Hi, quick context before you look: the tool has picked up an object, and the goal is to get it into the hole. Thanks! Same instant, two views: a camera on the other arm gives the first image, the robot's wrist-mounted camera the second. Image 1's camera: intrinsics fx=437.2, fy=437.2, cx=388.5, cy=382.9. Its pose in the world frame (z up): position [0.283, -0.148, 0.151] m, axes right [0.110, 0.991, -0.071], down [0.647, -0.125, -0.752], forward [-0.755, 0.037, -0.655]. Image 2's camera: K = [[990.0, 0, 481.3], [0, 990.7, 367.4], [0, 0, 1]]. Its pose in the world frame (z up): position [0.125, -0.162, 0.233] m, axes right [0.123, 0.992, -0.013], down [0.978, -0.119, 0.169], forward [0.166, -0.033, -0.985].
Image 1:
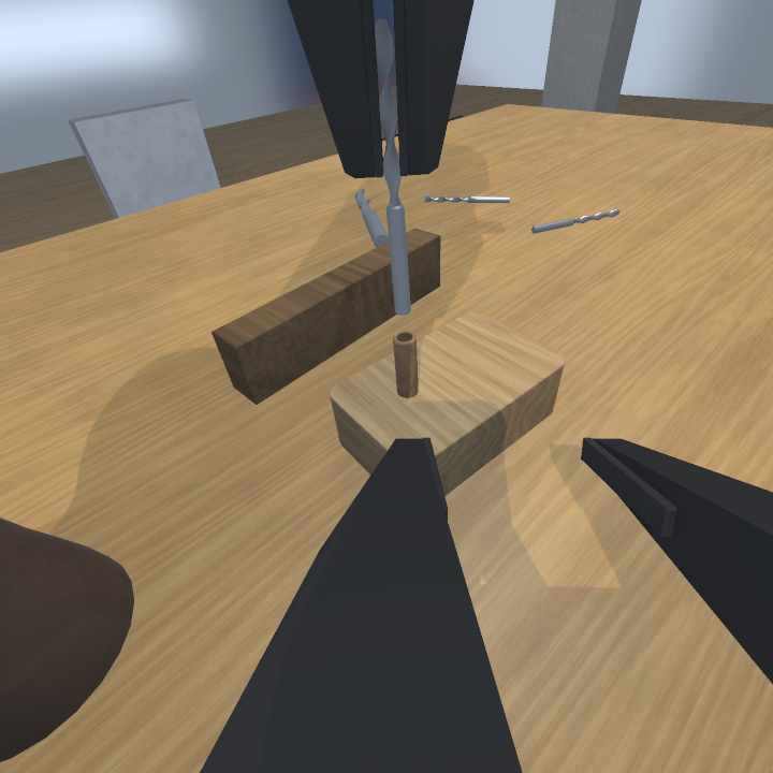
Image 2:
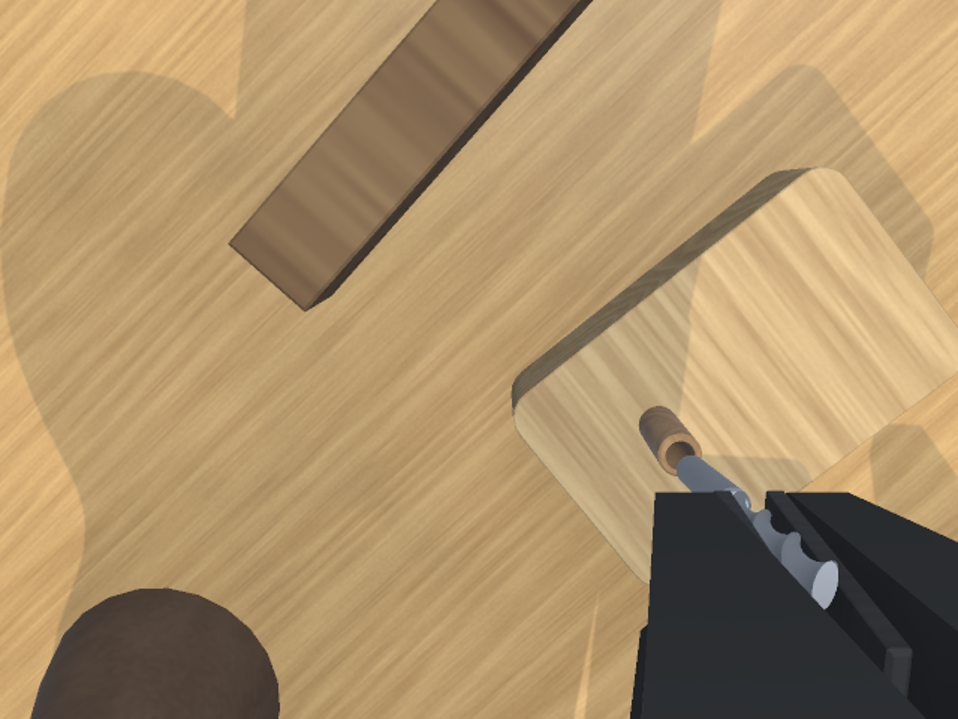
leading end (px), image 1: (403, 312)
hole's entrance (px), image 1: (404, 337)
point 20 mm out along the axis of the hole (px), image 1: (401, 278)
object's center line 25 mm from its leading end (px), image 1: (396, 226)
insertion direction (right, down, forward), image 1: [0.07, 0.75, 0.66]
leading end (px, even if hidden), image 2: (690, 469)
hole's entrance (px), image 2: (680, 455)
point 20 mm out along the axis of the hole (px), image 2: (705, 490)
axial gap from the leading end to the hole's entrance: 9 mm
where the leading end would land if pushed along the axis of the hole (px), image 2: (680, 455)
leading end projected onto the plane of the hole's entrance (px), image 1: (404, 336)

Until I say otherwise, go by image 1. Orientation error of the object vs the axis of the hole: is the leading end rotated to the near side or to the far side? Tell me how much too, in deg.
7° to the near side

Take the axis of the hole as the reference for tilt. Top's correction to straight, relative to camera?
7° toward the camera.
